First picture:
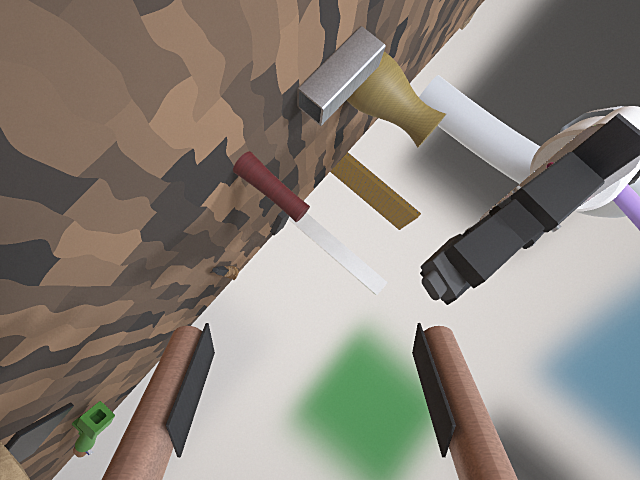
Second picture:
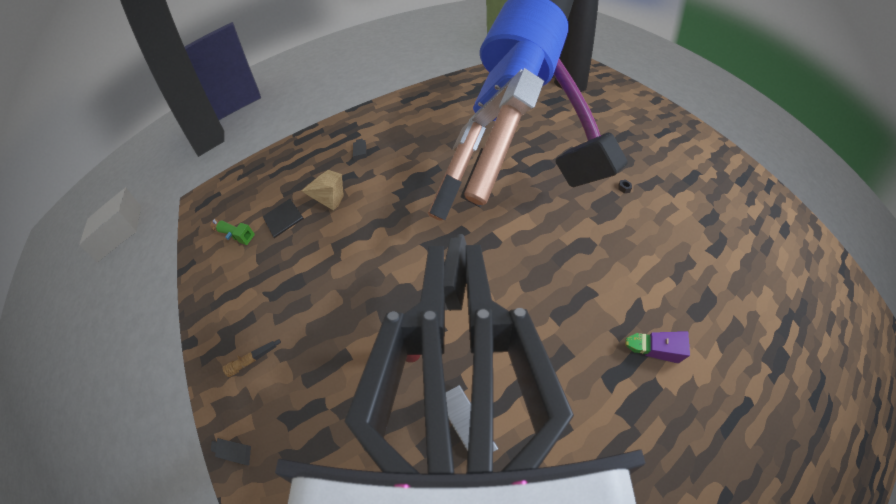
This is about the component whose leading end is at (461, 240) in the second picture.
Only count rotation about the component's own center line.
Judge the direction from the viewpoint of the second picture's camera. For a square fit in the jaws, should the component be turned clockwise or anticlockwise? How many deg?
13 deg clockwise

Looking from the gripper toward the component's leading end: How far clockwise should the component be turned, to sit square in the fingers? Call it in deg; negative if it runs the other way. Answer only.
13
